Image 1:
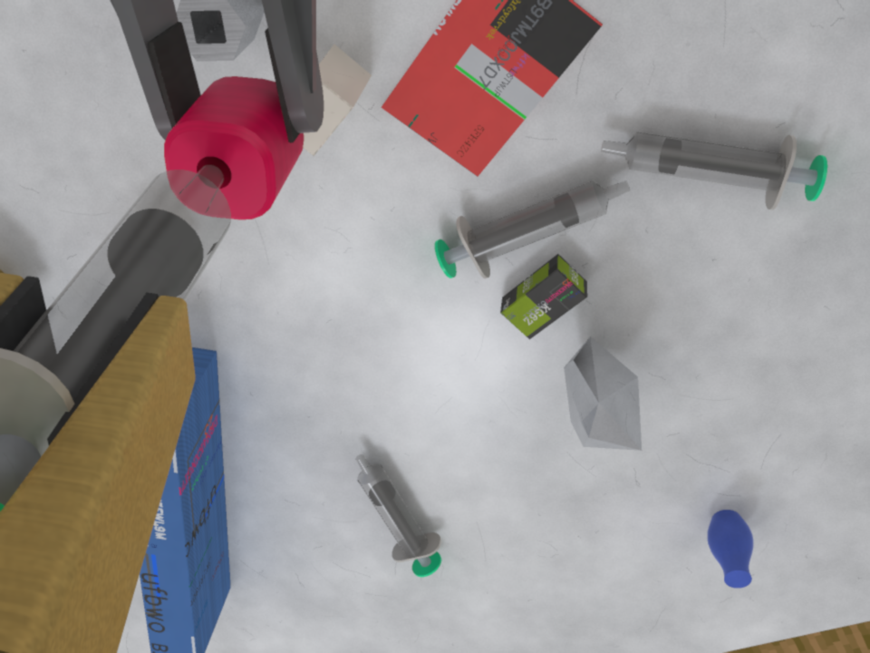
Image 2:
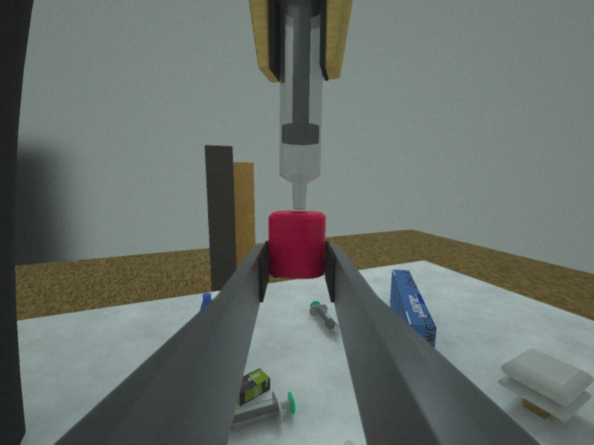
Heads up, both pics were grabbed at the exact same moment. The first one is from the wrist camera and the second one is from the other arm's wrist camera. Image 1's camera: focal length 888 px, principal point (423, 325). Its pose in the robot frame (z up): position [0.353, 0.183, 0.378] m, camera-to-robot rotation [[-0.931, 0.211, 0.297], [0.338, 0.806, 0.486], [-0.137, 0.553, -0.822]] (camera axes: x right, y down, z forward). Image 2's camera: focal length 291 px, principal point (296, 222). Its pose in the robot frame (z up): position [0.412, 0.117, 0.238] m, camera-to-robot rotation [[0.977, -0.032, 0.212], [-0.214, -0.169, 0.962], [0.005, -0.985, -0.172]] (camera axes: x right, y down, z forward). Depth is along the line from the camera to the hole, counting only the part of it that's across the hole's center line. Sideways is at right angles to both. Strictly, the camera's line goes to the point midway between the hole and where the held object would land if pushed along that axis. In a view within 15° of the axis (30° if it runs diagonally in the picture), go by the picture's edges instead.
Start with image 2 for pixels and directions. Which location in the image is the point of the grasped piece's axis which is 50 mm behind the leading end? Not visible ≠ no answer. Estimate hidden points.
(301, 78)
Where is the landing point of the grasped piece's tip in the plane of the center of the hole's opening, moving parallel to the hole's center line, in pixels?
(299, 212)
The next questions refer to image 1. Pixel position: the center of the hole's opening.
(214, 172)
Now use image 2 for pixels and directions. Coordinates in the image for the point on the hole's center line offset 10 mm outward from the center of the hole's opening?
(299, 187)
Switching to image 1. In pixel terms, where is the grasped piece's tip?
(211, 175)
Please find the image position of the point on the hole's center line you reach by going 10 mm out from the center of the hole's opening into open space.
(197, 196)
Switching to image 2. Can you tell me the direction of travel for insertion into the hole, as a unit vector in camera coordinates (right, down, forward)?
[-0.01, 0.99, 0.12]
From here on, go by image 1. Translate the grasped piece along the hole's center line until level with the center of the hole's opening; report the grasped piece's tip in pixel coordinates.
(214, 172)
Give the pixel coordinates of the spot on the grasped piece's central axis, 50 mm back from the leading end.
(105, 327)
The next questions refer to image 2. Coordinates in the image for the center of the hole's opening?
(299, 212)
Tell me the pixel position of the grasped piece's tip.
(299, 209)
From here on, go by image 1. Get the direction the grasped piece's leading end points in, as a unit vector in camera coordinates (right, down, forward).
[0.14, -0.60, 0.79]
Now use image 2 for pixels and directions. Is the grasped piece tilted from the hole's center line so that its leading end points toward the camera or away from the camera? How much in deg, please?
0 deg
